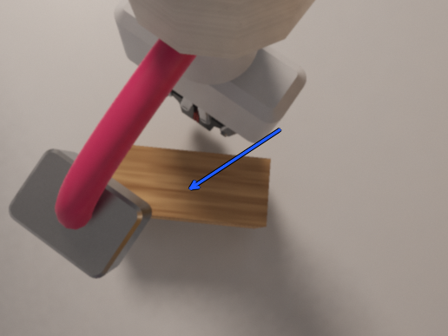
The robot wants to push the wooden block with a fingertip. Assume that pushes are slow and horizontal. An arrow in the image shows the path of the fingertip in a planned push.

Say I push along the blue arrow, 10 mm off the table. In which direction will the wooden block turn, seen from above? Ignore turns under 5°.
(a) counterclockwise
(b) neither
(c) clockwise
c
